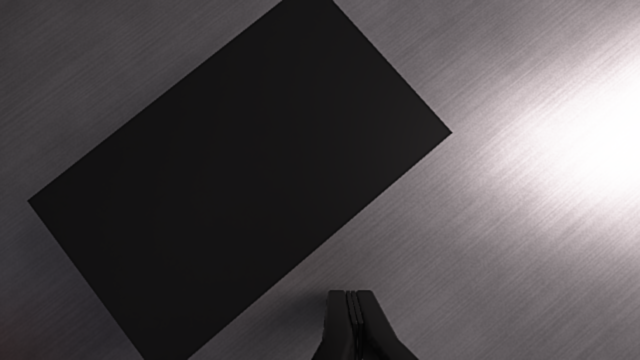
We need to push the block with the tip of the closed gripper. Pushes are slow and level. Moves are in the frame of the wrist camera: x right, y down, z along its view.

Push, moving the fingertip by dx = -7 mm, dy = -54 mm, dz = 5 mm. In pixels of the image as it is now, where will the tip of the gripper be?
(329, 153)

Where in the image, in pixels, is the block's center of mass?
(257, 174)

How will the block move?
It slides, and turns counterclockwise by about 30° (seen from above).

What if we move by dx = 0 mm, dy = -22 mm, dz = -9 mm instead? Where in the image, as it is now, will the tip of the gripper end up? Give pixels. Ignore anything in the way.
(353, 251)

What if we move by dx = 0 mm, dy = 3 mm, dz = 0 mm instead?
(350, 315)
